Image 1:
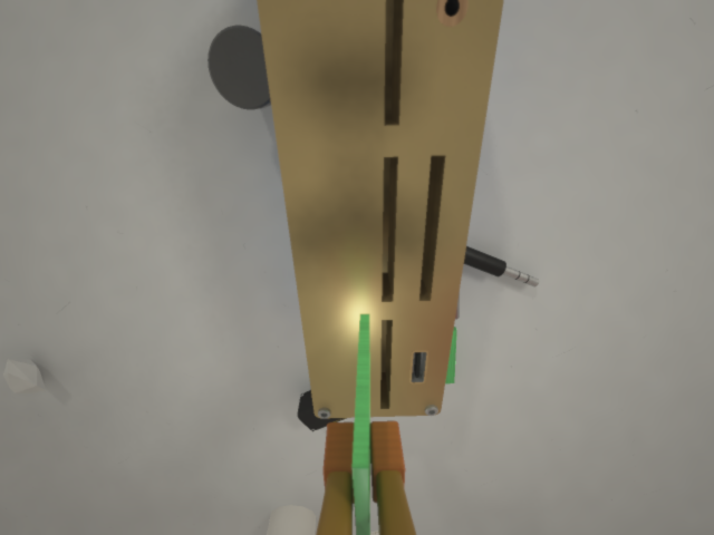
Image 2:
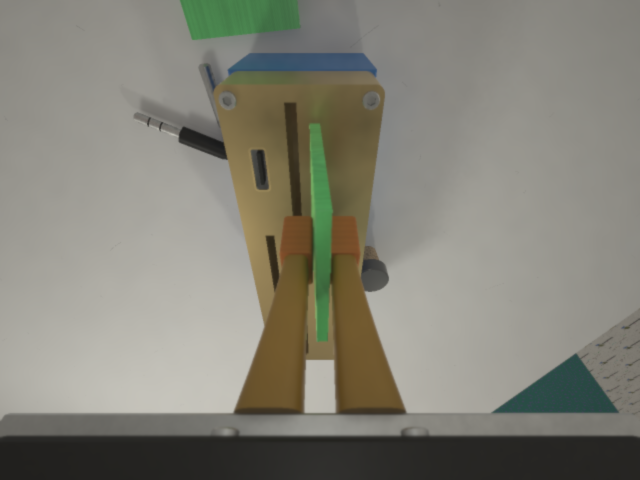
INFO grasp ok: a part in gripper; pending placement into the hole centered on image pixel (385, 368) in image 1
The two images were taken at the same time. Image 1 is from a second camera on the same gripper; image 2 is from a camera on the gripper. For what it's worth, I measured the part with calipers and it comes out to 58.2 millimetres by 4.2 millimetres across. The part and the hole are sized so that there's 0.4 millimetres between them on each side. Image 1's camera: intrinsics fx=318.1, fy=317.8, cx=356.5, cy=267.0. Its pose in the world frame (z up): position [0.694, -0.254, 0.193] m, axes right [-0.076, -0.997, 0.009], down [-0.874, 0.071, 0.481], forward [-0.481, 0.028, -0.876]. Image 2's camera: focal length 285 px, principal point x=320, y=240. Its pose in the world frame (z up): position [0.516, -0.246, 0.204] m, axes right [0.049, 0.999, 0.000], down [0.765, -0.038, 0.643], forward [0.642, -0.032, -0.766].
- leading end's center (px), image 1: x=365, y=364
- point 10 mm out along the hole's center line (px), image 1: x=387, y=385
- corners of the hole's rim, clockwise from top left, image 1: x=381, y=320, x=392, y=319, x=389, y=408, x=380, y=409
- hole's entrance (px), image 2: x=294, y=170
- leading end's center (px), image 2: x=315, y=186
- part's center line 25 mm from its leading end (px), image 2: x=317, y=217
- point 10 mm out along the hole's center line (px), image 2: x=292, y=180
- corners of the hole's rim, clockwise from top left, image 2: x=284, y=102, x=296, y=102, x=302, y=221, x=292, y=221
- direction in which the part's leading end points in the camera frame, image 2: [-0.05, -0.64, 0.76]
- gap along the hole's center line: 3.3 mm
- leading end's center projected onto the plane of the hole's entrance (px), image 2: x=315, y=183
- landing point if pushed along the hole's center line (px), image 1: x=365, y=358
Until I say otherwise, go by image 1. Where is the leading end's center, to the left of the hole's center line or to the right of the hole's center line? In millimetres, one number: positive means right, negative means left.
-9.3
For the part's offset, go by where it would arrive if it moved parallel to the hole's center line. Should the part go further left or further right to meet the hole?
right
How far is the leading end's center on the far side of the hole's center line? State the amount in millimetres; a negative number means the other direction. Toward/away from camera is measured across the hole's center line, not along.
-7.3
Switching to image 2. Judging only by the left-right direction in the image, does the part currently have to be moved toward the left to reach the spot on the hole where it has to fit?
Yes
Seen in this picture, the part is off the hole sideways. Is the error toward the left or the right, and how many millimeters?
Toward the right, 10.5 mm
